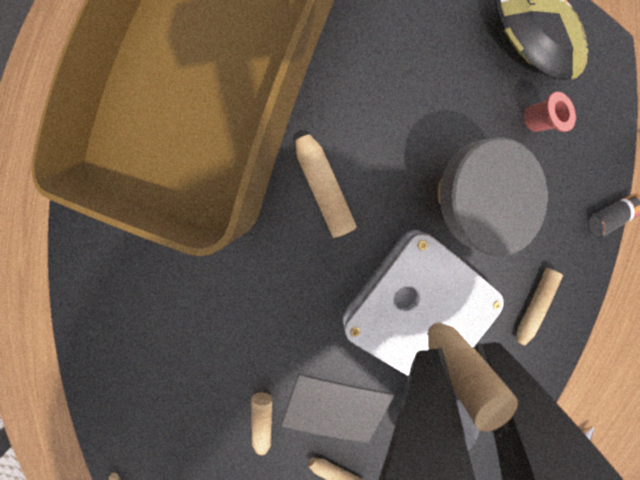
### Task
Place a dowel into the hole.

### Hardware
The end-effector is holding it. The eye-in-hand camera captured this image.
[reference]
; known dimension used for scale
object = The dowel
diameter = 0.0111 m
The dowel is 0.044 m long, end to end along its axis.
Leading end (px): x=436, y=331
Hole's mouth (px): x=406, y=299
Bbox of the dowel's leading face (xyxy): [427, 322, 445, 340]
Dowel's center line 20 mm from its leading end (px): x=459, y=361
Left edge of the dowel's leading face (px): x=427, y=332
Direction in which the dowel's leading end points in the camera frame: [0.00, -0.17, 0.98]
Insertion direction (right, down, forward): [0.00, -0.17, 0.98]
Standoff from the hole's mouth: 34.3 mm
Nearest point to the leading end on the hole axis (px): x=432, y=334
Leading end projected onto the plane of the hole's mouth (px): x=410, y=296
